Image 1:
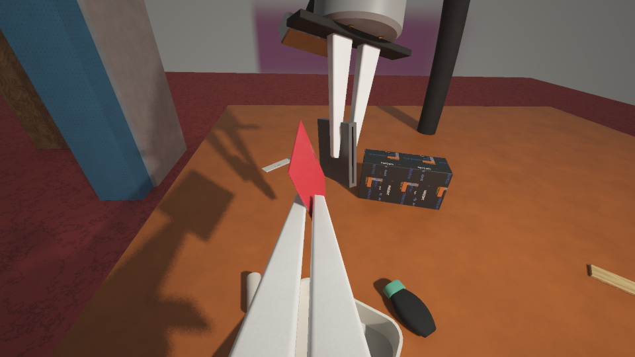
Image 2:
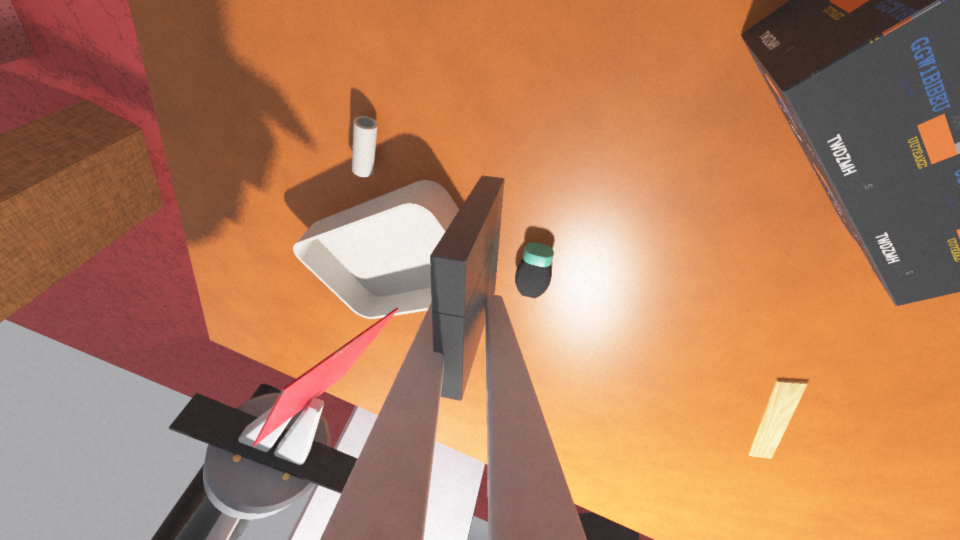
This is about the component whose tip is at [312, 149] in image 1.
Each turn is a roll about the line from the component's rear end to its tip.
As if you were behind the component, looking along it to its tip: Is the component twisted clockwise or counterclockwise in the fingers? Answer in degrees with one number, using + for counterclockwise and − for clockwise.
25

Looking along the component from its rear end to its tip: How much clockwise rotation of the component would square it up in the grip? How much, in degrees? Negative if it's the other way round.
25
